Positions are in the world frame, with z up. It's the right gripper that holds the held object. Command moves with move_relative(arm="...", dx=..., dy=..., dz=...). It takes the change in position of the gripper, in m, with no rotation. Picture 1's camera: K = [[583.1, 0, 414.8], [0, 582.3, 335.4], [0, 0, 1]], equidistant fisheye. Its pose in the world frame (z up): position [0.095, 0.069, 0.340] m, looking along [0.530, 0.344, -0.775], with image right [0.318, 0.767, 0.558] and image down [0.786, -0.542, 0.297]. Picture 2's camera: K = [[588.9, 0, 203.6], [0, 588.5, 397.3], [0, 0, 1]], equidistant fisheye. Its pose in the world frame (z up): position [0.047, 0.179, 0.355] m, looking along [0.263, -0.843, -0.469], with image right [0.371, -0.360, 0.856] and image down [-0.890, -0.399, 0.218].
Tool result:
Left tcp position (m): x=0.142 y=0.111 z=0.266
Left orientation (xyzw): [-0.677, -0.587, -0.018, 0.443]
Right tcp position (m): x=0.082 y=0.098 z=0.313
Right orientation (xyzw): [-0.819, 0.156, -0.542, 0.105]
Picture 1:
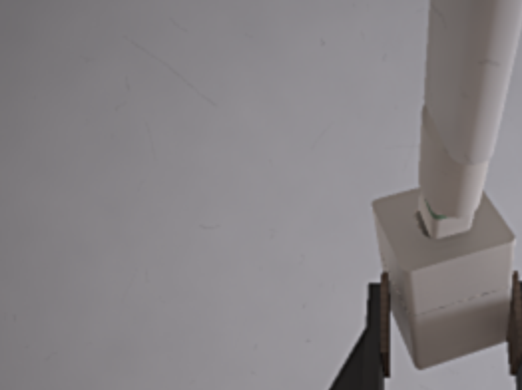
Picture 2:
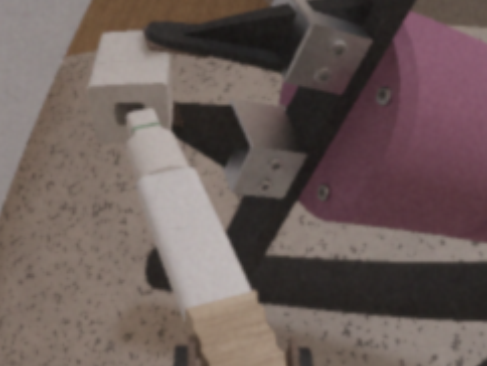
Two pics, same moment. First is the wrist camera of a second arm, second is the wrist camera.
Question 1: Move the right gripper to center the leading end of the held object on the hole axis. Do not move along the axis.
move_relative(arm="right", dx=-0.001, dy=0.001, dz=-0.002)
